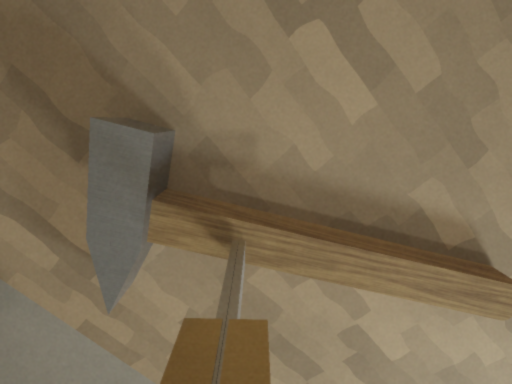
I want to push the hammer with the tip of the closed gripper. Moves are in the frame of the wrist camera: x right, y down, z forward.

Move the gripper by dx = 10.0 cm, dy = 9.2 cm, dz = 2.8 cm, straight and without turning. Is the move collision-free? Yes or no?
Yes

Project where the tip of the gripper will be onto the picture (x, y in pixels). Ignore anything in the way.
(378, 365)

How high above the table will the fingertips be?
2.7 cm
